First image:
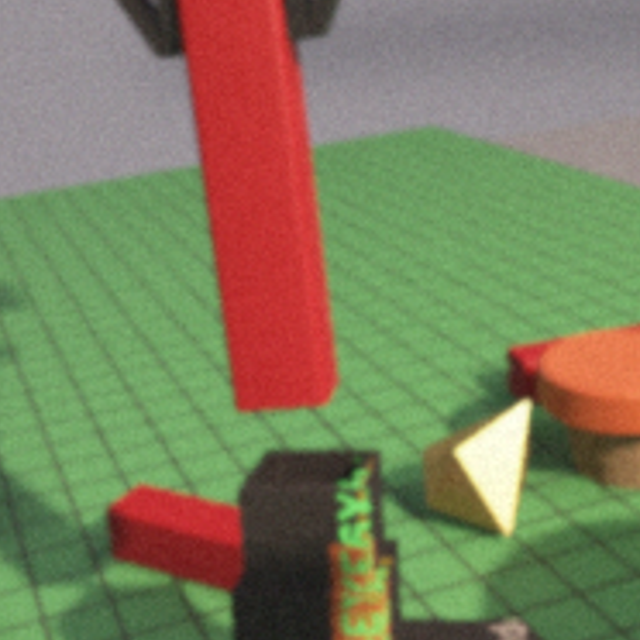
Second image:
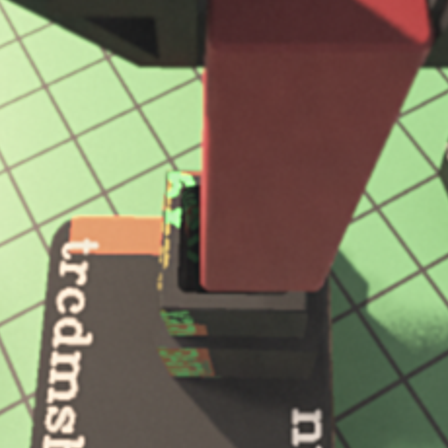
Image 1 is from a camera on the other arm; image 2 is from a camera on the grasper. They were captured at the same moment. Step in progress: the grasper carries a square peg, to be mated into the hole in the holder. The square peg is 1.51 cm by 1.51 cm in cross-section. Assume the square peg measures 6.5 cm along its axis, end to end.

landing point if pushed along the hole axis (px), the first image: (292, 462)

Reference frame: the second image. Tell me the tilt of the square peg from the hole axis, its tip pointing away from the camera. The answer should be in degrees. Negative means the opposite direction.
-1
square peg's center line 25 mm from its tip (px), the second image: (274, 161)
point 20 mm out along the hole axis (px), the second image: (230, 191)
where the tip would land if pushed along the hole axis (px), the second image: (260, 256)
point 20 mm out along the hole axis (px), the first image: (304, 346)
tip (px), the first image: (288, 397)

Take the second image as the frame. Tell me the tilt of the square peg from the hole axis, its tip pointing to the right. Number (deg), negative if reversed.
-4
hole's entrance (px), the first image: (311, 467)
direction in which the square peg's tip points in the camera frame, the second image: [0.00, 0.46, 0.89]
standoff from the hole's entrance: 11.0 mm
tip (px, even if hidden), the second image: (260, 233)
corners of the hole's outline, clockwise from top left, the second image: (181, 184), (290, 186), (291, 295), (176, 293)
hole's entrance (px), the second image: (234, 238)

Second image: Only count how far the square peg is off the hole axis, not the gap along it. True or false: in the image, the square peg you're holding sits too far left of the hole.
False

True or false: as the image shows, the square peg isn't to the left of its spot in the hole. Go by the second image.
True
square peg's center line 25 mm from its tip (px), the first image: (268, 245)

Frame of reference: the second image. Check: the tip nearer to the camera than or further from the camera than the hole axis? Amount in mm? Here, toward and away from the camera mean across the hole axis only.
nearer, 2.7 mm

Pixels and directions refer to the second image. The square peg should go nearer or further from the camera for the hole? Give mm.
Further, 2.7 mm.
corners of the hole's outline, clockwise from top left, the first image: (275, 452), (365, 452), (351, 483), (254, 482)

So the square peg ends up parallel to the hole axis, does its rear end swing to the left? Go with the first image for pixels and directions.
no

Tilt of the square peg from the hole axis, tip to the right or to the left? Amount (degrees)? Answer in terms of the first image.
right, 4°

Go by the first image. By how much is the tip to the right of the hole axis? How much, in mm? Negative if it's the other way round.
-3.0

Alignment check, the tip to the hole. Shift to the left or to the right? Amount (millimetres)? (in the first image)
right, 3.0 mm
